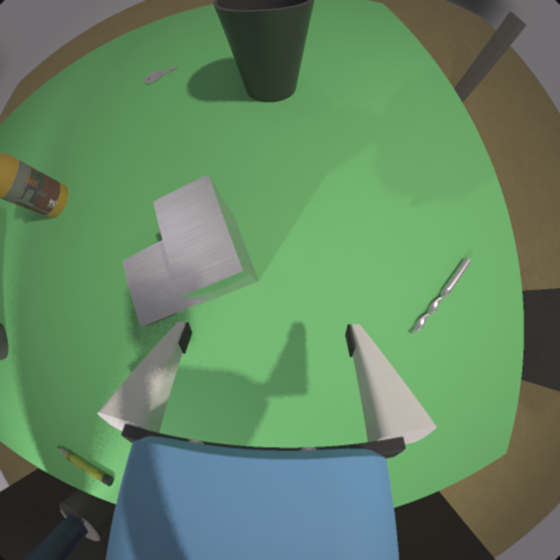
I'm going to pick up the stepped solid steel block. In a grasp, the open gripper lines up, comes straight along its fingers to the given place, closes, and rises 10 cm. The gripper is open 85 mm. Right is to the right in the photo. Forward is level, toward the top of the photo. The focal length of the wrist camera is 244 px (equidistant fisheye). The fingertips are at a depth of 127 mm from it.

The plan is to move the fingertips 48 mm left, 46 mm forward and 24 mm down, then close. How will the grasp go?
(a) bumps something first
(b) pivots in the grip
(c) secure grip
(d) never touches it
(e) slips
b

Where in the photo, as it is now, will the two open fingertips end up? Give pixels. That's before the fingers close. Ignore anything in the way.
[144, 254] and [261, 251]

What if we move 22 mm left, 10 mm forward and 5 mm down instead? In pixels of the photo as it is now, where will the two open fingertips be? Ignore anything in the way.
[160, 308] and [303, 311]

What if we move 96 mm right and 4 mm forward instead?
[364, 320] and [477, 313]
